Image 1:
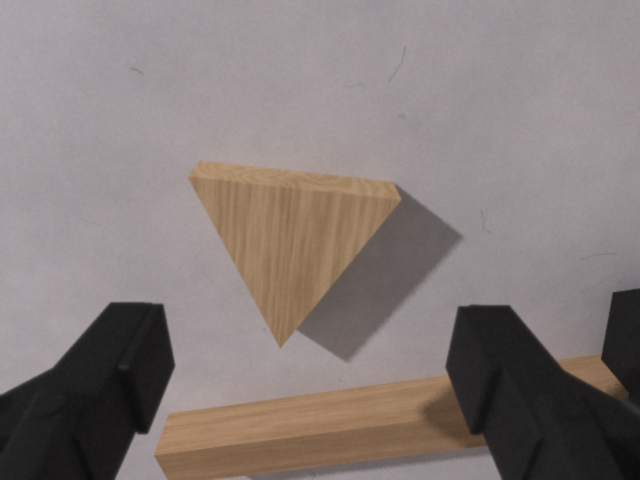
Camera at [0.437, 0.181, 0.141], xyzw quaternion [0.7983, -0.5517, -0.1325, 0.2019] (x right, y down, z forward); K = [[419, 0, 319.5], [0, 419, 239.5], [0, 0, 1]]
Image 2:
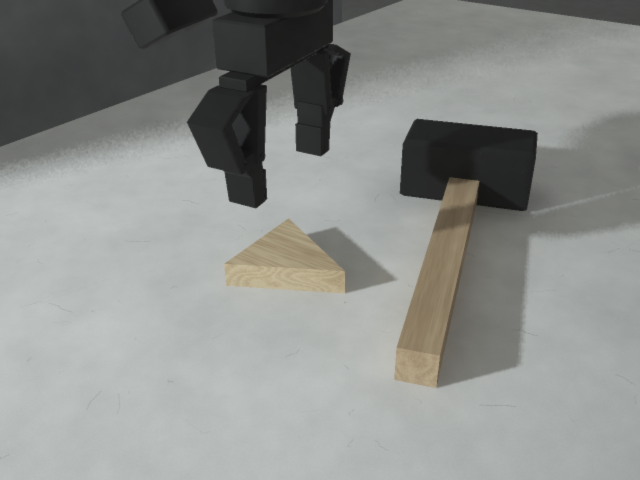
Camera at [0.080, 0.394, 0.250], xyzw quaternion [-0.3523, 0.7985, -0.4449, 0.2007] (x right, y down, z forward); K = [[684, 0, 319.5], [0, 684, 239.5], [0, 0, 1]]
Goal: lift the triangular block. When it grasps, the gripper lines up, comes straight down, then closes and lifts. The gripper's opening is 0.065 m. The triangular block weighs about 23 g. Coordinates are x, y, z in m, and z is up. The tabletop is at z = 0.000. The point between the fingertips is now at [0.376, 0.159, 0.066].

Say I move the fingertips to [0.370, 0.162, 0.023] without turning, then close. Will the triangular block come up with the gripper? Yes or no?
No

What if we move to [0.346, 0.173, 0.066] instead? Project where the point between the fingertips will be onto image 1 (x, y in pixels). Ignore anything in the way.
[218, 404]
